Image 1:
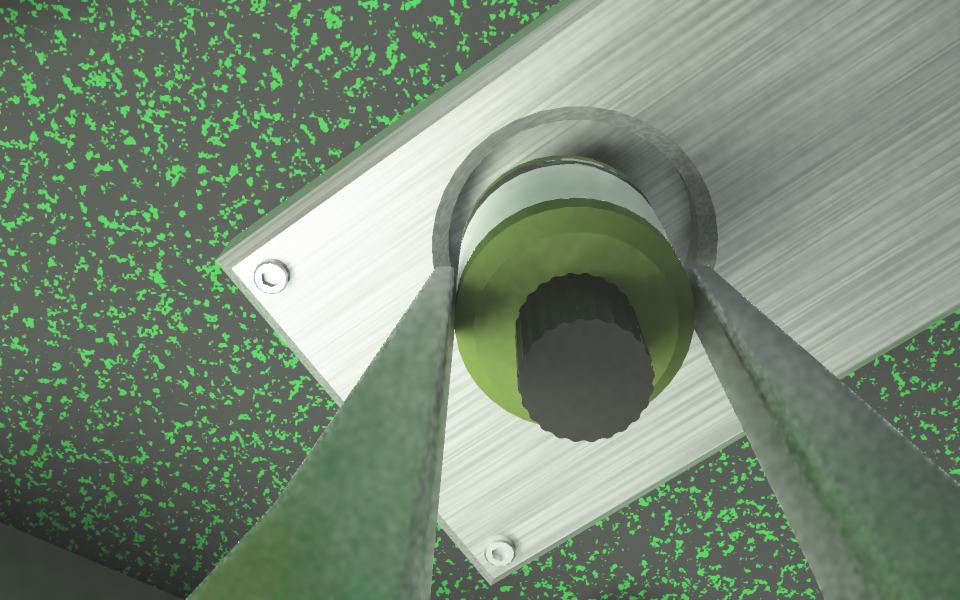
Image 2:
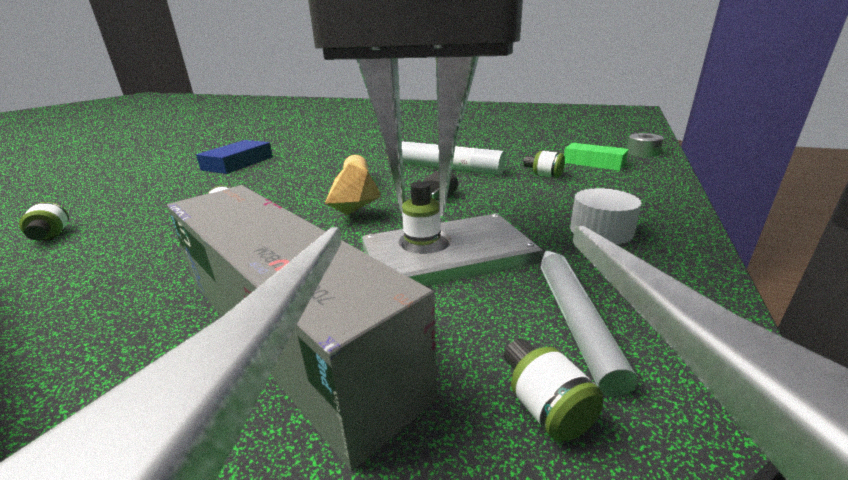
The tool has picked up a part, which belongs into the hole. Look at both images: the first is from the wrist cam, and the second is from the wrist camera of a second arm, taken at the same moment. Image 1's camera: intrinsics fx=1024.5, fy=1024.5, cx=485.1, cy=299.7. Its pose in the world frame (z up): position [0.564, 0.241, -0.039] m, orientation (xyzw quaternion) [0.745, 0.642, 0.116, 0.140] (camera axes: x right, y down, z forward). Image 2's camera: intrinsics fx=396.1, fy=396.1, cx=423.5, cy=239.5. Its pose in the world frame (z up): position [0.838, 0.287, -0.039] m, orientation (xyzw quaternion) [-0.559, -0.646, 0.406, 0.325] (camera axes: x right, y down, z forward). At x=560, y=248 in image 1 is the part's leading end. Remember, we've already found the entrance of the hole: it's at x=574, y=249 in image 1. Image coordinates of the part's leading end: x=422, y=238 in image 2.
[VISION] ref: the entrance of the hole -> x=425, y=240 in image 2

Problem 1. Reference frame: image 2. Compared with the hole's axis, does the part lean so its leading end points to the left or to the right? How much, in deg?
0°

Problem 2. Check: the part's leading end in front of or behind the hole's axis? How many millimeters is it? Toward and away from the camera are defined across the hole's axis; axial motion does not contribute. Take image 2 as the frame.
Behind, 1.1 mm

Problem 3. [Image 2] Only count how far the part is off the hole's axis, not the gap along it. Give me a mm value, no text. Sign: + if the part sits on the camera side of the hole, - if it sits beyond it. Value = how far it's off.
-1.1

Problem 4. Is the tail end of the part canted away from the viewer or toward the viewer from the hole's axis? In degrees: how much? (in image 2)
0°

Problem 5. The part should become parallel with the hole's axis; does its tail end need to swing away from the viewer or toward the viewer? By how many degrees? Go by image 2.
0°
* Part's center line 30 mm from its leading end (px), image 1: x=579, y=345
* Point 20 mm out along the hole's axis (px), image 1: x=588, y=306
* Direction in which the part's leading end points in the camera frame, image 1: [0.01, -0.36, 0.93]
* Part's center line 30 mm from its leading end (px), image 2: x=420, y=196
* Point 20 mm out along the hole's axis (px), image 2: x=424, y=213
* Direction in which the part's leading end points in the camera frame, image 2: [0.04, 0.89, 0.46]
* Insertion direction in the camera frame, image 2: [0.03, 0.89, 0.46]
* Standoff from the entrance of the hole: 1.4 mm
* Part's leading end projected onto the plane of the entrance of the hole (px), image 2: x=422, y=240
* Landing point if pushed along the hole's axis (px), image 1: x=559, y=245

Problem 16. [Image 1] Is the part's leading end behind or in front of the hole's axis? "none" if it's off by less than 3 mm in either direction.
none

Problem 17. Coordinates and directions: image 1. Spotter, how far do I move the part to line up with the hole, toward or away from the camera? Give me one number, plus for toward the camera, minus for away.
-1.0 mm
